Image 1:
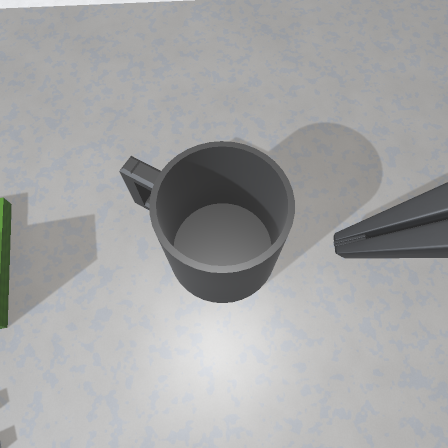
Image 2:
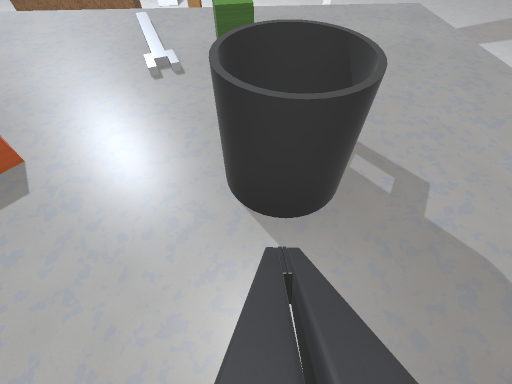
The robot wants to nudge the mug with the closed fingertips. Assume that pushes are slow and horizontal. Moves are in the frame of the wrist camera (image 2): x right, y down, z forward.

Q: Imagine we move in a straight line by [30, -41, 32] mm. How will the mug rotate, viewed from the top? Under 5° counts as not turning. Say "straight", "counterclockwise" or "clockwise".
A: counterclockwise

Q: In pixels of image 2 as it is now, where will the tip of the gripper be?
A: [330, 168]

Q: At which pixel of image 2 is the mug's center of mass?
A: [290, 126]

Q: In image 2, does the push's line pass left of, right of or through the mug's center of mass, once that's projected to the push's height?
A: Right of it

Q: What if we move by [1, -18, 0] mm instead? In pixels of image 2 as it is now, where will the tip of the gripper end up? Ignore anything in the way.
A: [284, 216]

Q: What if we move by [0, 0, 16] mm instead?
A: [278, 250]
